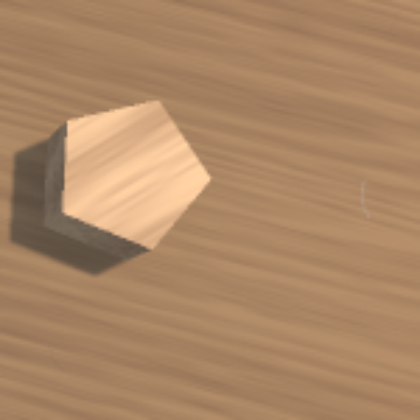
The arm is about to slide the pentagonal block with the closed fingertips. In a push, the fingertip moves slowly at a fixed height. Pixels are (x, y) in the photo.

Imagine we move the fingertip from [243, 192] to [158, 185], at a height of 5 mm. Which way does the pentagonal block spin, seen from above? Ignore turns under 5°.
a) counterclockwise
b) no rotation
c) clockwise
b

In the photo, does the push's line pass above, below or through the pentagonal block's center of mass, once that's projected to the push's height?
Through it

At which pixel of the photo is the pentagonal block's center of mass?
[118, 180]
